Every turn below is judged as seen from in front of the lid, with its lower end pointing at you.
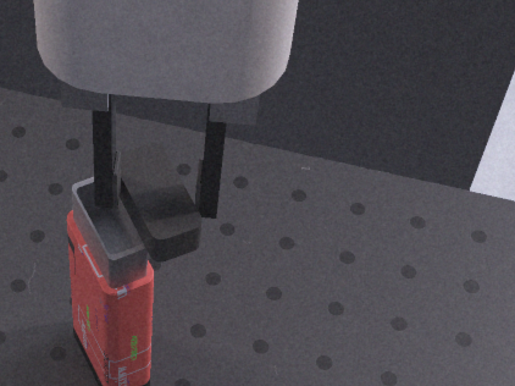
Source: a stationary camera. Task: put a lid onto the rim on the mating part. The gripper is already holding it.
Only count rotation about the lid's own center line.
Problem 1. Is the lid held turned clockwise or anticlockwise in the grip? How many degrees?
30° clockwise
